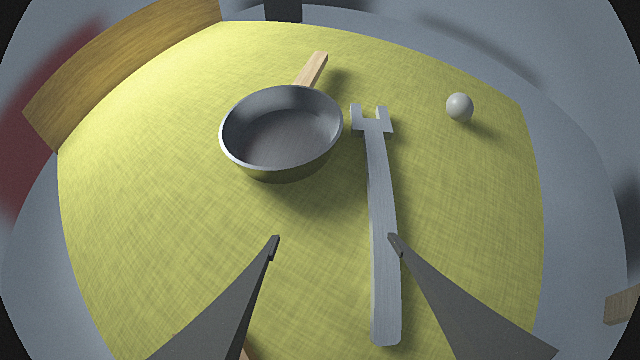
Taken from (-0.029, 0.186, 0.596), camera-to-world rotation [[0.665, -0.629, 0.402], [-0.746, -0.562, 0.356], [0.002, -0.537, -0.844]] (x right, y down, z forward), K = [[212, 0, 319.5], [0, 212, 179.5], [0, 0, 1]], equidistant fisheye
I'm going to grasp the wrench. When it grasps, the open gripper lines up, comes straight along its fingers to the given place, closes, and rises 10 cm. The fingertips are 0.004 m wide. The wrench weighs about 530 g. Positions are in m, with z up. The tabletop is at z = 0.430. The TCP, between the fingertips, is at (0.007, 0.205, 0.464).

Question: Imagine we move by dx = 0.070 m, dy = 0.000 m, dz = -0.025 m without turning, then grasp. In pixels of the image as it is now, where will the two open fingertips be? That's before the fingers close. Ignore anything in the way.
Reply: (343, 187) and (418, 186)

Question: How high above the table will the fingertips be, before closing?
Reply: 0.009 m

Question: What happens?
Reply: It's held firmly, and lifts cleanly.
